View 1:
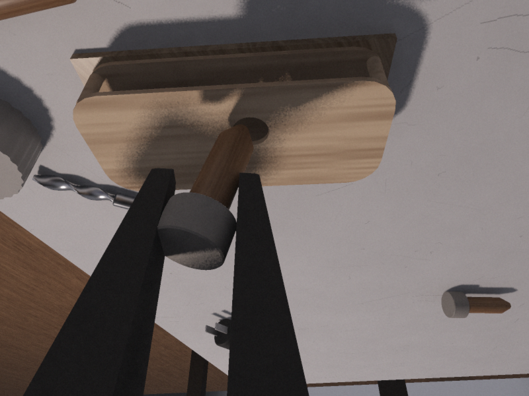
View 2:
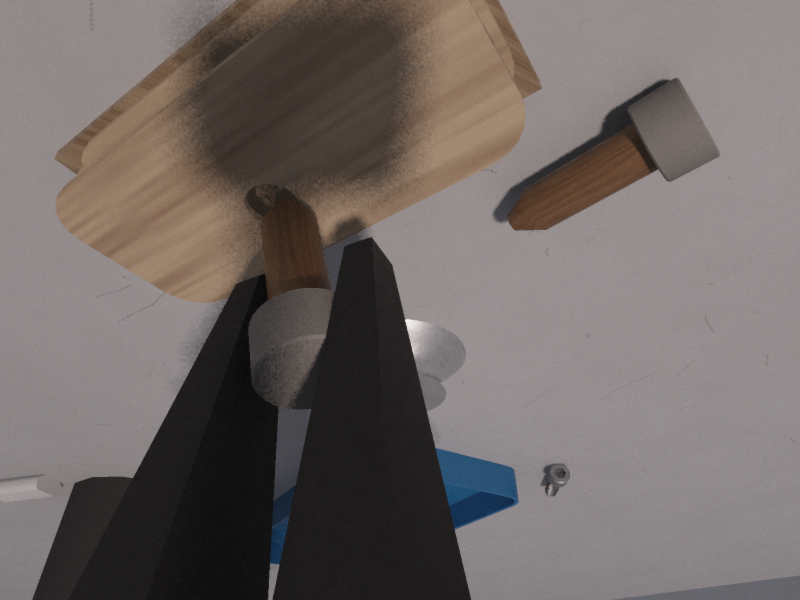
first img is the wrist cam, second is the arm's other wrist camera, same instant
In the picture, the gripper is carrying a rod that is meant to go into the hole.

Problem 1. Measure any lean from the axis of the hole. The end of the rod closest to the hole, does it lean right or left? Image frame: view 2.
It leans left.

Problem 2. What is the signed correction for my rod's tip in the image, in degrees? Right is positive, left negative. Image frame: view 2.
11°

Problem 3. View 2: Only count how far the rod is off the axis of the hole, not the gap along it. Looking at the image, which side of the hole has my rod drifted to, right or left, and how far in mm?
Right, 3.3 mm

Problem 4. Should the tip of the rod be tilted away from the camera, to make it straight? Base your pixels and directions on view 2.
No

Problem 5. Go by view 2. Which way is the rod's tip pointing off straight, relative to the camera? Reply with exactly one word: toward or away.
away

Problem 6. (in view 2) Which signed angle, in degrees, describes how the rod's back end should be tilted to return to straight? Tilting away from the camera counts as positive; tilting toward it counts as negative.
+10°

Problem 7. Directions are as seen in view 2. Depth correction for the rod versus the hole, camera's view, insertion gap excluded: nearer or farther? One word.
farther

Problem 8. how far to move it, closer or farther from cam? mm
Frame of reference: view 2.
farther, 1.3 mm
